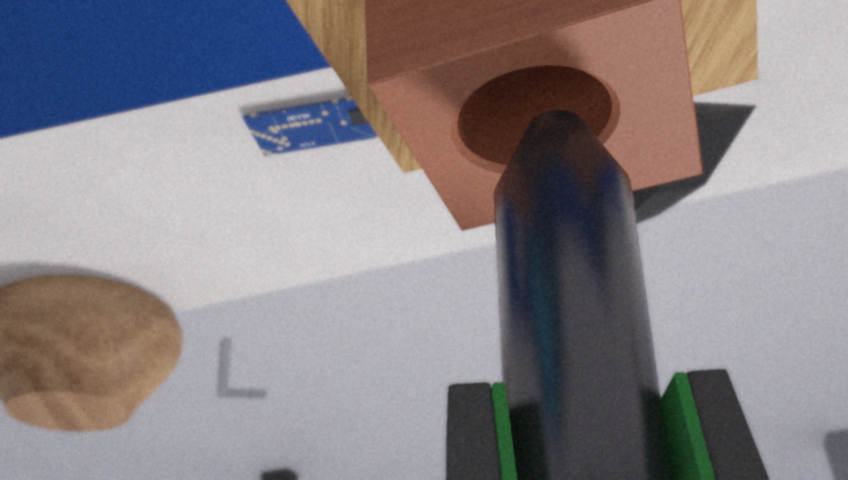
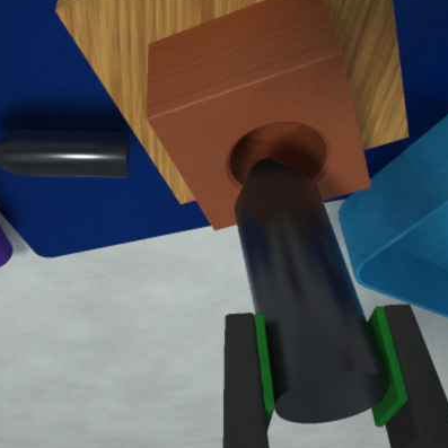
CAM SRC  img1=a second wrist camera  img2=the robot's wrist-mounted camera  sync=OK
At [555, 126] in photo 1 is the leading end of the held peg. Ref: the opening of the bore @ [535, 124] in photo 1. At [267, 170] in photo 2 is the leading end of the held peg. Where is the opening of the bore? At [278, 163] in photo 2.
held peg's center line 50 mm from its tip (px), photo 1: [583, 435]
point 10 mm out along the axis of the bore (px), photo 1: [543, 174]
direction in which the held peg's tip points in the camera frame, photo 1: [0.00, -0.88, 0.48]
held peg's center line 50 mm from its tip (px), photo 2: [316, 342]
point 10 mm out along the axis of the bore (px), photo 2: [284, 191]
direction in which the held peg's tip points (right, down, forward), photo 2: [-0.12, -0.73, 0.68]
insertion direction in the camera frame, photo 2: [-0.06, -0.77, 0.64]
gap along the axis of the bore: 1.4 mm
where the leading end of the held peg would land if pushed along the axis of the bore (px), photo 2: [266, 166]
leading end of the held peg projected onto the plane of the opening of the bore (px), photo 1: [554, 120]
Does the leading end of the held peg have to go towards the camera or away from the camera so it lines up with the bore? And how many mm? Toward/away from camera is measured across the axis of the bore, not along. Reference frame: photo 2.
towards, 0.4 mm
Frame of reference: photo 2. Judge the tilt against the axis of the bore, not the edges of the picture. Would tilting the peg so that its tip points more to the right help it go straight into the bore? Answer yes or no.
yes
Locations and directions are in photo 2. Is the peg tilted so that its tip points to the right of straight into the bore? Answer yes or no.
no
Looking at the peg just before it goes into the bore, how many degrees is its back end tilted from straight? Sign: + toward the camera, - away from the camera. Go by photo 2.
+2°
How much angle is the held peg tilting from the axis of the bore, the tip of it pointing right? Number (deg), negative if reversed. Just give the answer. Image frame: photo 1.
4
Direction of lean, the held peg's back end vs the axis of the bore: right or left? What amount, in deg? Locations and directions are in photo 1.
left, 4°
